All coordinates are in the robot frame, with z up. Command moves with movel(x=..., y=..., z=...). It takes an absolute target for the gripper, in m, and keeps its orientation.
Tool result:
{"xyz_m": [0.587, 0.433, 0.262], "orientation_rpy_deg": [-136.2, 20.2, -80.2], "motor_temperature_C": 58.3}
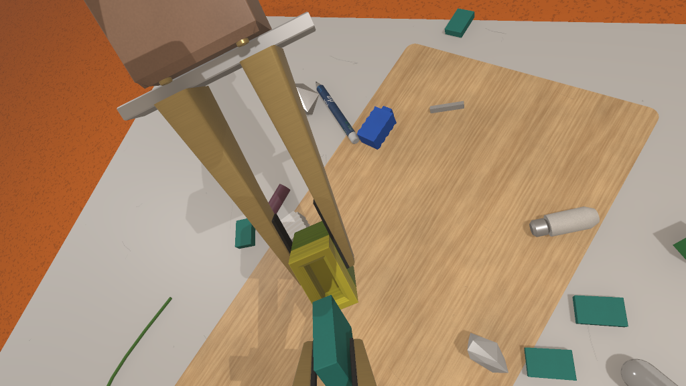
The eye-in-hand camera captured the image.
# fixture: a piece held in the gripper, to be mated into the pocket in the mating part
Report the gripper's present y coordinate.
0.433 m
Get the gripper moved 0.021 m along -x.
movel(x=0.566, y=0.433, z=0.262)
